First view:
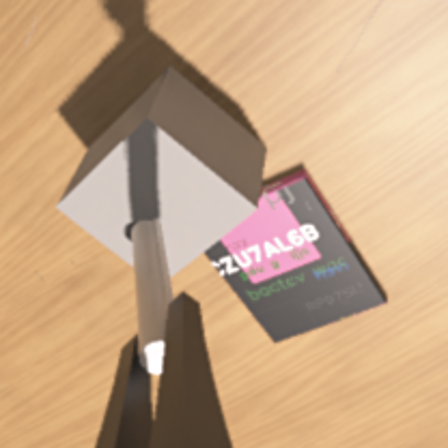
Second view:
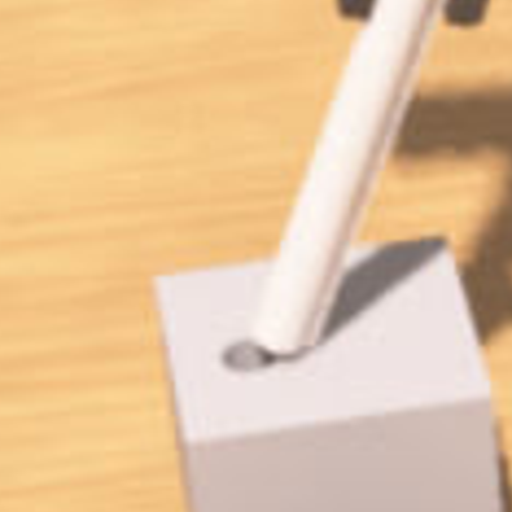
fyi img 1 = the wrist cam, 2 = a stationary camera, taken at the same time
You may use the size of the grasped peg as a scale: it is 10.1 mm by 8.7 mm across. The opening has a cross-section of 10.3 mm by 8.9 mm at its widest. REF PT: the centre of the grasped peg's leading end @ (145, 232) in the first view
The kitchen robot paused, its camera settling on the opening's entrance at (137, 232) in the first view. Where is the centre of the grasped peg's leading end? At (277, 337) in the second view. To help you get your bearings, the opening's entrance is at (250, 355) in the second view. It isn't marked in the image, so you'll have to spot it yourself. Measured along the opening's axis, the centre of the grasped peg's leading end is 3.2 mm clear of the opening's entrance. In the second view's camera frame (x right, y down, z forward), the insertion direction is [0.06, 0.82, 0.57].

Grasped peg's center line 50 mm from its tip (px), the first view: (154, 308)
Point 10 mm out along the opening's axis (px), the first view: (129, 252)
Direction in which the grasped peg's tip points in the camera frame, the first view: [-0.08, -0.15, 0.99]
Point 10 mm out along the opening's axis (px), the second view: (244, 303)
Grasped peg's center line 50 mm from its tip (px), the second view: (376, 70)
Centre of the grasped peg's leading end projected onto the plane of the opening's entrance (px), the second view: (279, 353)
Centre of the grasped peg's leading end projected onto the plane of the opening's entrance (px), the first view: (147, 226)

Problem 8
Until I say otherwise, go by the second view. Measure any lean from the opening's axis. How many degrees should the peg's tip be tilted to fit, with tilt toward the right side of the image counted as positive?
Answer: 22°

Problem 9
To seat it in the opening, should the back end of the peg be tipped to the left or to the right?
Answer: left

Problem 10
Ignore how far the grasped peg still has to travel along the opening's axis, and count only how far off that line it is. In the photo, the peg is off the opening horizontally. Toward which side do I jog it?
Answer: The left side

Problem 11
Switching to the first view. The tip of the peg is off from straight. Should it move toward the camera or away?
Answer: toward

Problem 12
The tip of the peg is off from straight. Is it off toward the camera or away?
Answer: away
